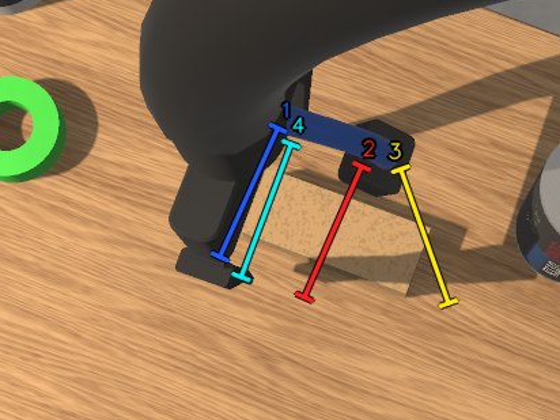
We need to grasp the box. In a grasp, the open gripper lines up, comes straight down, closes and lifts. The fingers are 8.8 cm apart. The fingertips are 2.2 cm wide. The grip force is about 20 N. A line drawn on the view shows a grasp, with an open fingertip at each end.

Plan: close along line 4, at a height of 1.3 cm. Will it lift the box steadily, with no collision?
Yes
